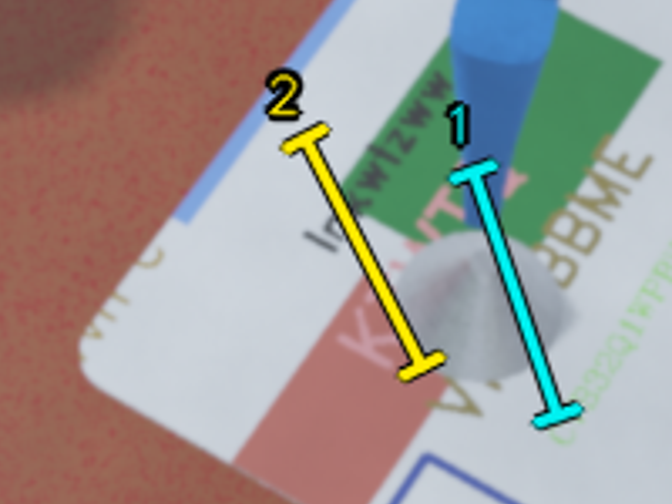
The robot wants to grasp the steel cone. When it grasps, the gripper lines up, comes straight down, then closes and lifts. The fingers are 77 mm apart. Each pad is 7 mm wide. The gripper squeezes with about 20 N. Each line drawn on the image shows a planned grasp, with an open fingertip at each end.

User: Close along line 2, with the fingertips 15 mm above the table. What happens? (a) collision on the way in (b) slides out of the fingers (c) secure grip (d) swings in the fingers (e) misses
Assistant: e
